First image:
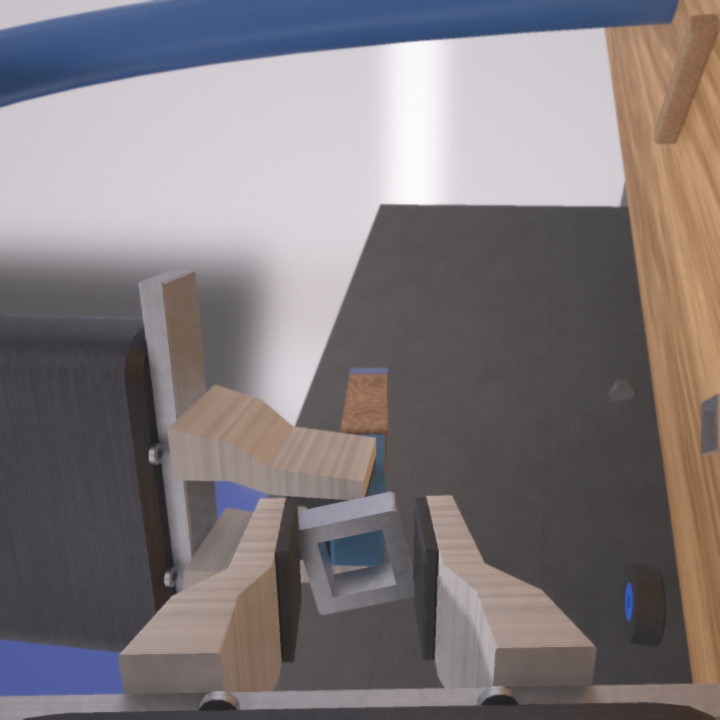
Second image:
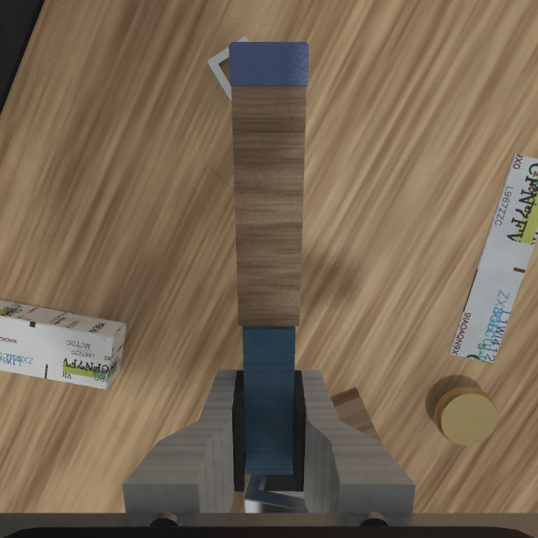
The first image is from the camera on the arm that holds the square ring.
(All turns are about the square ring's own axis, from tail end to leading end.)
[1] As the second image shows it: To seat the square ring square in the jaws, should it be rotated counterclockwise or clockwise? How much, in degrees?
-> Counterclockwise, 12°
